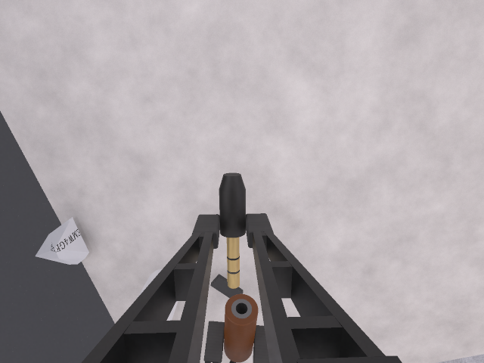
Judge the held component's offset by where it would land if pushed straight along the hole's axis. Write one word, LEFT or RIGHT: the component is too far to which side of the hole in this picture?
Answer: LEFT
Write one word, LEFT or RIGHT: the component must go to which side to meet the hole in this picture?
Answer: RIGHT
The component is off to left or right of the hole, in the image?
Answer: Left
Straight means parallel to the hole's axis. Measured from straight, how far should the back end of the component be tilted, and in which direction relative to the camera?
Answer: 19°, toward the camera
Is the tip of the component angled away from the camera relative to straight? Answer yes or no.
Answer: no
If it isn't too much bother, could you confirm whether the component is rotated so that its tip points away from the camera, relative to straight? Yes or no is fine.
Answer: No
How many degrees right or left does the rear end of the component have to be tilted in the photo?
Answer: 4° right.
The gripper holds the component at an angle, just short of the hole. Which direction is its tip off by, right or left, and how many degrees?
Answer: Right, 4 degrees
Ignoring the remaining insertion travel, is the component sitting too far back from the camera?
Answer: No.
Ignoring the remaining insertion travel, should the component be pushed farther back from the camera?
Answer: Yes.
